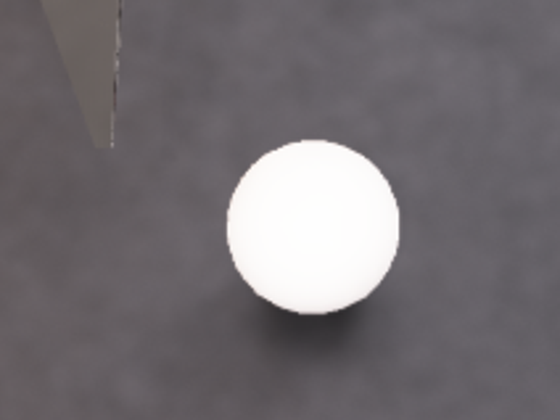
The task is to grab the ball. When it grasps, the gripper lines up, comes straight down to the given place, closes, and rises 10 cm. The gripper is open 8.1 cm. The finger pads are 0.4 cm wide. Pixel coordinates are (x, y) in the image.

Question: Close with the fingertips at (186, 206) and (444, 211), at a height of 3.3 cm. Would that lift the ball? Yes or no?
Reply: Yes
